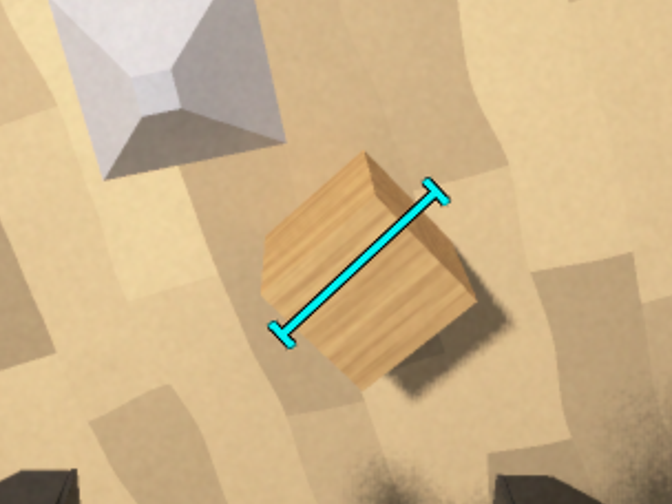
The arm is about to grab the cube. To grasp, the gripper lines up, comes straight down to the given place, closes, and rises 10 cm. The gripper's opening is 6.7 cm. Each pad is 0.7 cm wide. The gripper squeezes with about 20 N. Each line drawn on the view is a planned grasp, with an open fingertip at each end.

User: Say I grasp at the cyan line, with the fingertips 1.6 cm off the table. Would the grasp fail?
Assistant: No.
